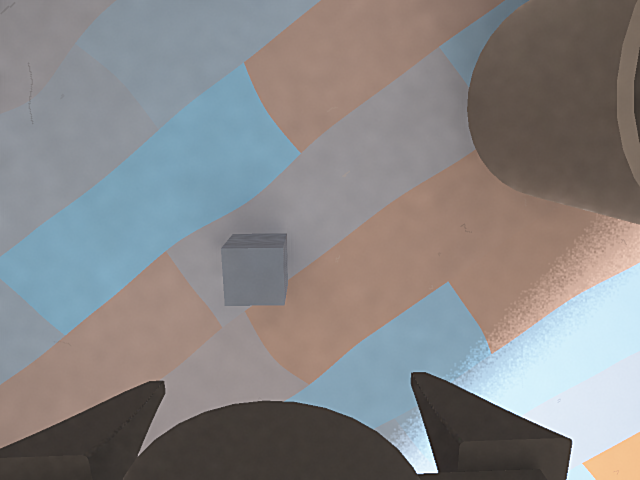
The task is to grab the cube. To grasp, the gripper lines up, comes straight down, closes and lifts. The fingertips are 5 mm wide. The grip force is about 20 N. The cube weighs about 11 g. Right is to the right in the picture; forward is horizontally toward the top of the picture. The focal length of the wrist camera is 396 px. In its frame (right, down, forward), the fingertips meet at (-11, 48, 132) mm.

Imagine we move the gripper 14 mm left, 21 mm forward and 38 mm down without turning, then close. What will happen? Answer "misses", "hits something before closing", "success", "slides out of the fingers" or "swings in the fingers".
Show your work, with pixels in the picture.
Open fingertips: (159, 286) and (358, 281)
Their height above the table: 9 mm
Way in: clear.
The fingers overlap it by 14 mm from their tips.
Width at the pads: 22 mm
Once gripped, the pads press on it head-on.
Weight: about 11 g
Center of mass: (257, 267), 8 mm horizontally from the middle of where it's gripped
The pads can hold that.
Answer: success

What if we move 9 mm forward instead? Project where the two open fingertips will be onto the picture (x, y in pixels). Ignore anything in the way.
(162, 362) and (412, 354)

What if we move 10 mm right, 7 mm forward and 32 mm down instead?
(216, 323) and (417, 317)

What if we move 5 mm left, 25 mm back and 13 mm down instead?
(169, 423) and (385, 415)
